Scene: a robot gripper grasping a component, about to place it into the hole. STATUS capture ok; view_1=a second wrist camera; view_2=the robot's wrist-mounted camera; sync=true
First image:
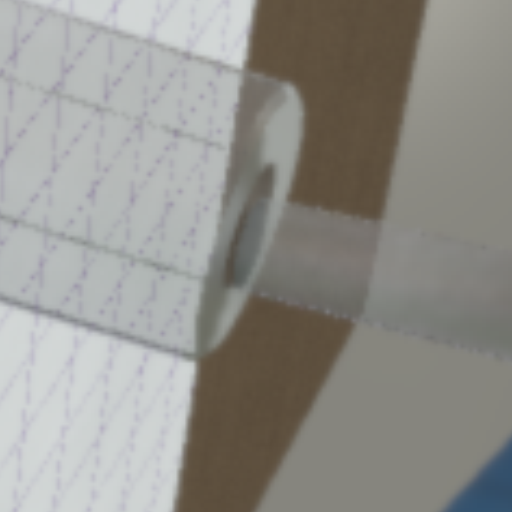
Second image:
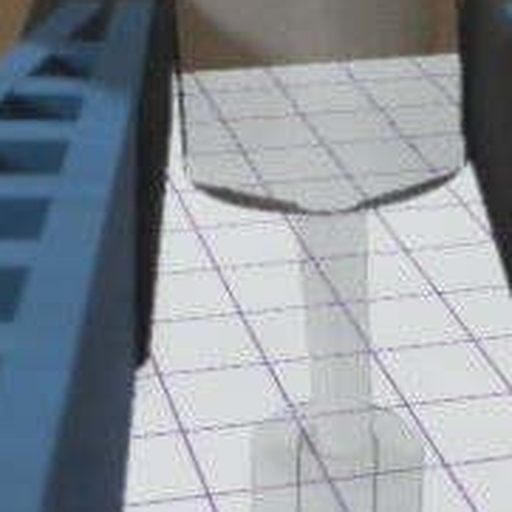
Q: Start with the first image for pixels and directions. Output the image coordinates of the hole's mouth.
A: [250, 225]

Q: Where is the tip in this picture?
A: [250, 243]

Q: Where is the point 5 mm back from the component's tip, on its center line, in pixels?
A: [369, 271]

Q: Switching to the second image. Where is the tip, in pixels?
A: [344, 440]

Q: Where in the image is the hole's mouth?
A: [337, 439]

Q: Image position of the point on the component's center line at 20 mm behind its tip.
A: [327, 171]

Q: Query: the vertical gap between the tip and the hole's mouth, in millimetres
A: 0.3

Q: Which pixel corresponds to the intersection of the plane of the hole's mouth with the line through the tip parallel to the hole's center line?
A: [344, 444]

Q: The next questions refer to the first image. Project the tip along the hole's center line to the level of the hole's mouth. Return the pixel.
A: [243, 241]
